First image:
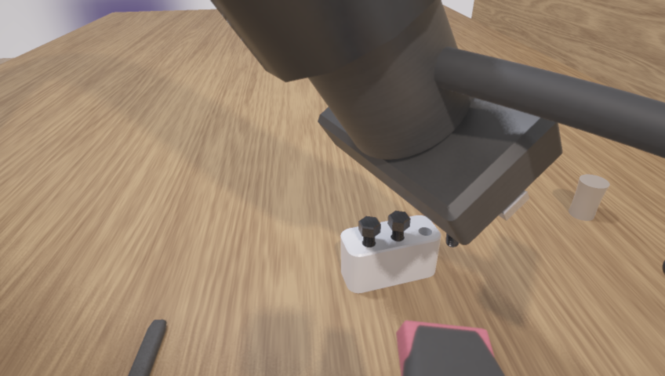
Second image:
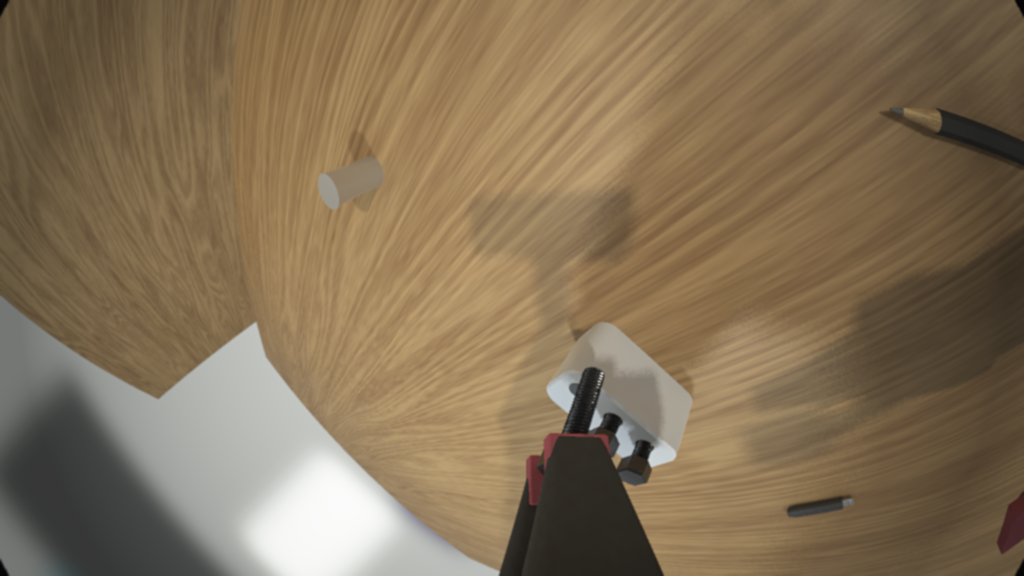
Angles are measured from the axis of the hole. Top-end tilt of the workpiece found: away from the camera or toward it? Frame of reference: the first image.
The top end is tilted 9° toward the camera.
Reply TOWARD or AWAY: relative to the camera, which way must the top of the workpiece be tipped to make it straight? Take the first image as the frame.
AWAY
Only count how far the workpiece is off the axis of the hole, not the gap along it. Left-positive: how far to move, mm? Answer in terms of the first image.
17.6 mm
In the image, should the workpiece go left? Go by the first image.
Yes
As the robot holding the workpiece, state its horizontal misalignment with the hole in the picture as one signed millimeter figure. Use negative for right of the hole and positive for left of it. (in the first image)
-17.6 mm
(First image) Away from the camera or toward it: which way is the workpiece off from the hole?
toward
